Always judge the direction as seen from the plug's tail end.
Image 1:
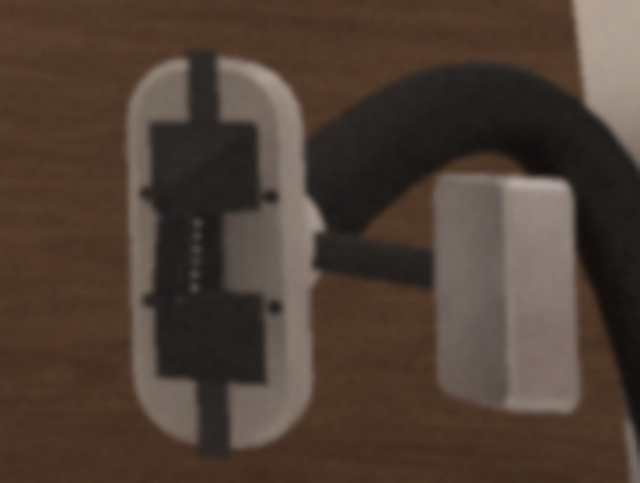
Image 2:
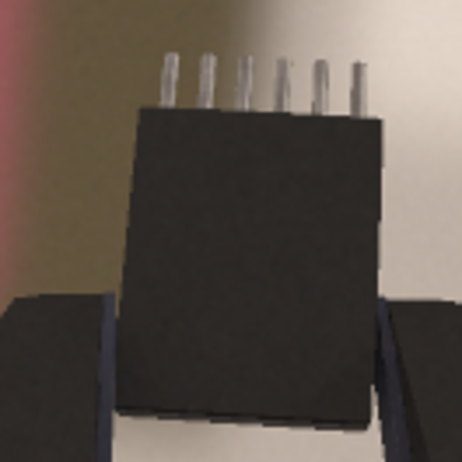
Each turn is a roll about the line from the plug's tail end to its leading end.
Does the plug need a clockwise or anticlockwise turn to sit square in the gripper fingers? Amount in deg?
clockwise, 6°
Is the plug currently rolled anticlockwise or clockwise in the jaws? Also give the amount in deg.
anticlockwise, 6°
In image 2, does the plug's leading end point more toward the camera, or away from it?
away
